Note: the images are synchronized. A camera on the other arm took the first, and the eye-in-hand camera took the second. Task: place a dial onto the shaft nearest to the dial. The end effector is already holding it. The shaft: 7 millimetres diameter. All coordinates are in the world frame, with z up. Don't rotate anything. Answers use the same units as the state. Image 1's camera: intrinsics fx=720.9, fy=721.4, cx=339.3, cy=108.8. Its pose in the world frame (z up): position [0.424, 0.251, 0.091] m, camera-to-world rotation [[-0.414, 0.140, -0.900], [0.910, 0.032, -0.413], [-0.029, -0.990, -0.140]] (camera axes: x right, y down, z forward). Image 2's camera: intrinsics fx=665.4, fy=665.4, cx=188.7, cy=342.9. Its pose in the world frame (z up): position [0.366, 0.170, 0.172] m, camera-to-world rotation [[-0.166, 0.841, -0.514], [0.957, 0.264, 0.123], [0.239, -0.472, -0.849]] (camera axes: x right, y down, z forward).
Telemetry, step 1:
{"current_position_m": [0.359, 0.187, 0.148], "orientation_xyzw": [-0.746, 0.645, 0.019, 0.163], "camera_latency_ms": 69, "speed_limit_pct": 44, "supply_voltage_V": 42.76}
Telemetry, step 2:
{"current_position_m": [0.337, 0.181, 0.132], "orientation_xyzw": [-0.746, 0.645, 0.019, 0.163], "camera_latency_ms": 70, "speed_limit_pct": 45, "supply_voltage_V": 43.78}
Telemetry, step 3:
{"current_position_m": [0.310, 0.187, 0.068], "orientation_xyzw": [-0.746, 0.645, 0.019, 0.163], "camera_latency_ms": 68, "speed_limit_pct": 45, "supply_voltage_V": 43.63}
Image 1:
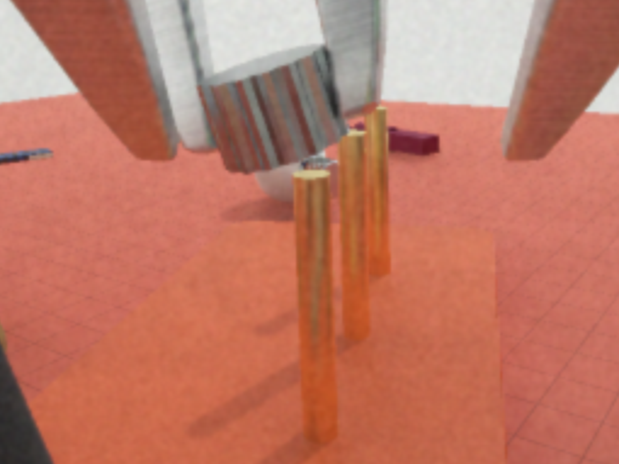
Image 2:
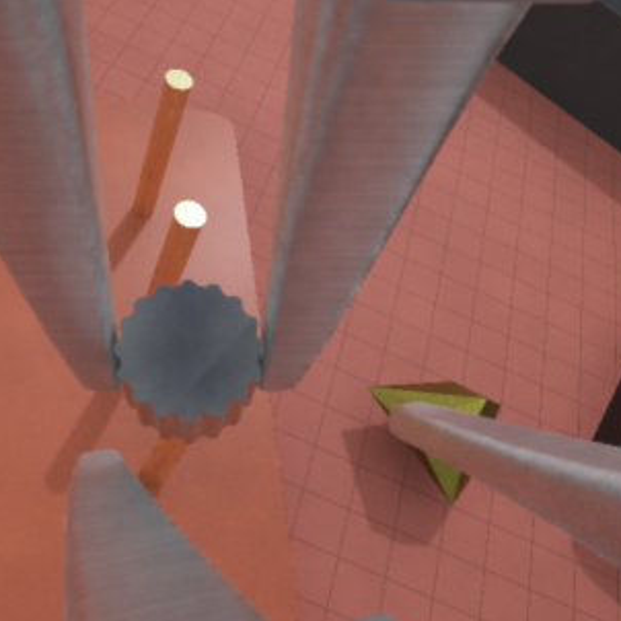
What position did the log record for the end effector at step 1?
[0.359, 0.187, 0.148]
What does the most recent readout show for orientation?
[-0.746, 0.645, 0.019, 0.163]
